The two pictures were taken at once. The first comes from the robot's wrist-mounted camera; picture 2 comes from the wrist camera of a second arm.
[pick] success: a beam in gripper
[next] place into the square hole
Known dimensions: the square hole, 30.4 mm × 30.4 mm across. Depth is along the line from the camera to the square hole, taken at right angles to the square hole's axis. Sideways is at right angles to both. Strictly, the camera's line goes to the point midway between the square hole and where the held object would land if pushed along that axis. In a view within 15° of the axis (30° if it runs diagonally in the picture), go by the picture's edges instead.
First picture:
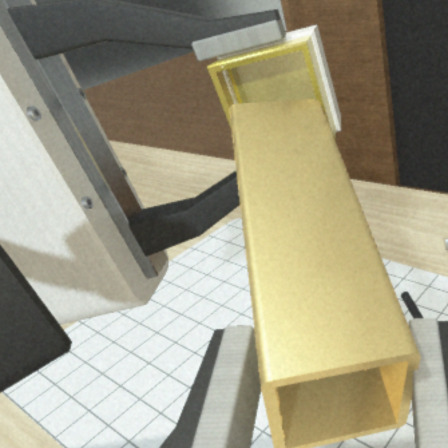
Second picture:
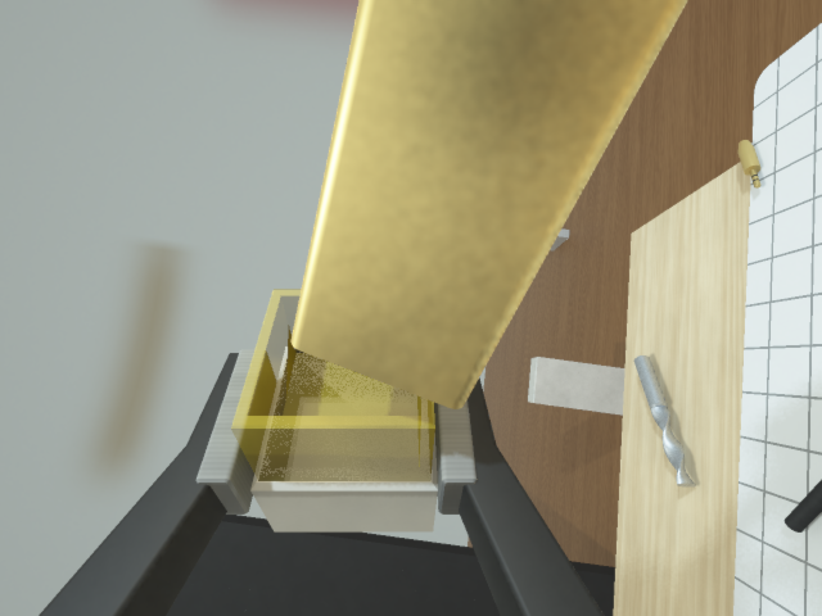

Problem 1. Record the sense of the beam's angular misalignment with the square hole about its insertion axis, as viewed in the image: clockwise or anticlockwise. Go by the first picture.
clockwise

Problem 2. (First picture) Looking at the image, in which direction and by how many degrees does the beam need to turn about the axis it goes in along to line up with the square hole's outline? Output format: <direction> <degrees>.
counterclockwise 13.9

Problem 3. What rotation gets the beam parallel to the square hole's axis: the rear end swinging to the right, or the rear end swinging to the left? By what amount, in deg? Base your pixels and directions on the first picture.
left, 18.0°

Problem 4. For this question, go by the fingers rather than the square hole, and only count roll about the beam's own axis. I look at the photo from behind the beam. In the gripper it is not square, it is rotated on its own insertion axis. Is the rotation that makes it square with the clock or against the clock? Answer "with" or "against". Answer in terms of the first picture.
against

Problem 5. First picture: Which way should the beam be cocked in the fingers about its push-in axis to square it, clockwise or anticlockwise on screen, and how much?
anticlockwise, 5.9°

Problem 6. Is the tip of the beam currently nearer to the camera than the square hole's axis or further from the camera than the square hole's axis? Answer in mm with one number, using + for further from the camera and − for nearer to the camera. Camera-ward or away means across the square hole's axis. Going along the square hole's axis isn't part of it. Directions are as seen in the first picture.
8

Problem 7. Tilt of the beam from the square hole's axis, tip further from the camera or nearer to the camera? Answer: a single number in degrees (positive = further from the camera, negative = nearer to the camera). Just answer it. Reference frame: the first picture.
-6.0

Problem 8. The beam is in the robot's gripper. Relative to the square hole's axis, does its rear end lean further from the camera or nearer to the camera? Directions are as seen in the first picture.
further

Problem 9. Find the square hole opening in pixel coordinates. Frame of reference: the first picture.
(273, 106)

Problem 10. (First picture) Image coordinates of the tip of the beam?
(279, 142)

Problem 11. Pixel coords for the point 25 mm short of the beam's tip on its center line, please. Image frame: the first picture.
(289, 182)

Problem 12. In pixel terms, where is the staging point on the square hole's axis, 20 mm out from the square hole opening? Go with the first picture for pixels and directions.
(265, 120)

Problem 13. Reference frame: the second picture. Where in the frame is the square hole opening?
(342, 348)

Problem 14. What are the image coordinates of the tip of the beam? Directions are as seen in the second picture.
(395, 326)

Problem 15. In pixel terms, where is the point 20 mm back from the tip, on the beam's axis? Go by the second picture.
(430, 233)

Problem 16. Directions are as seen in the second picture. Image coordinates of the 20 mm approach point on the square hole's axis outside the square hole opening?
(331, 271)

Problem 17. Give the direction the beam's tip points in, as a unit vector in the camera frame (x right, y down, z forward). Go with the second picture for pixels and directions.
[-0.29, 0.78, 0.56]

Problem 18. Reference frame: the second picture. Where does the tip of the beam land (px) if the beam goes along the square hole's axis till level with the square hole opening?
(396, 351)

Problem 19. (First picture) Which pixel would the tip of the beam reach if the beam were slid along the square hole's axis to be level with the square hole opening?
(281, 136)
